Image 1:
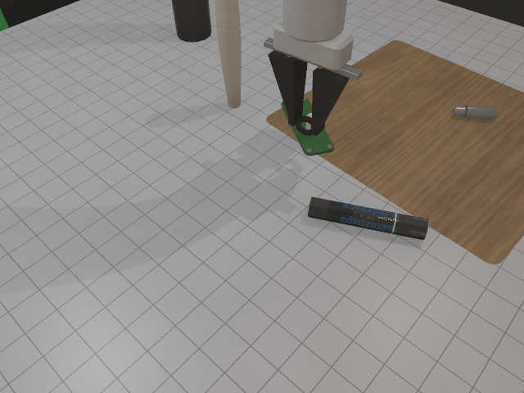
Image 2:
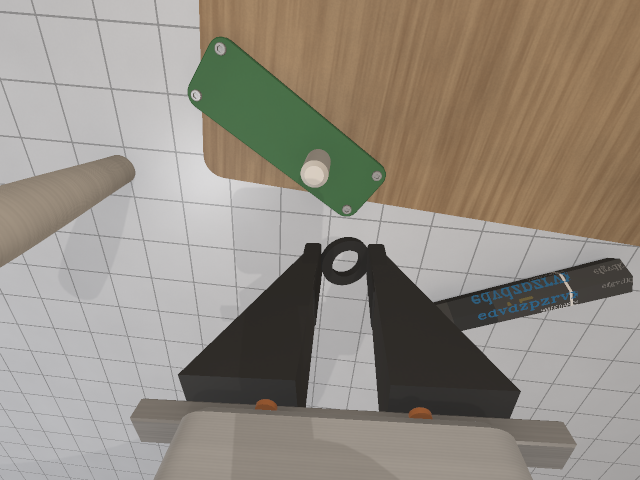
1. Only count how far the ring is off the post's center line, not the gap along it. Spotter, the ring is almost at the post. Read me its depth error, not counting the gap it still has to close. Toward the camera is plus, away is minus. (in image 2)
-34.0 mm
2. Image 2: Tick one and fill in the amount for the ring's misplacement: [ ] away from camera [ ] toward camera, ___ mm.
Away from camera, 34.0 mm
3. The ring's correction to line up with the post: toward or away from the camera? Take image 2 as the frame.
Toward
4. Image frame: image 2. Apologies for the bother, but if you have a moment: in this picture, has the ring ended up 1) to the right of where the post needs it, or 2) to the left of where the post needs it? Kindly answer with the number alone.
1
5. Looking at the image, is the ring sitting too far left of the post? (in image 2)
No
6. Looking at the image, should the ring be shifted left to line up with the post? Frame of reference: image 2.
Yes
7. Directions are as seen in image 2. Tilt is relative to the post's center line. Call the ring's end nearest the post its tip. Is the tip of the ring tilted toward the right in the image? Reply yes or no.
no
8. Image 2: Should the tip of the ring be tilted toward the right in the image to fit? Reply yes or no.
yes
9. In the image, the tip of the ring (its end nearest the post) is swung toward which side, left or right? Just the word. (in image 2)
left
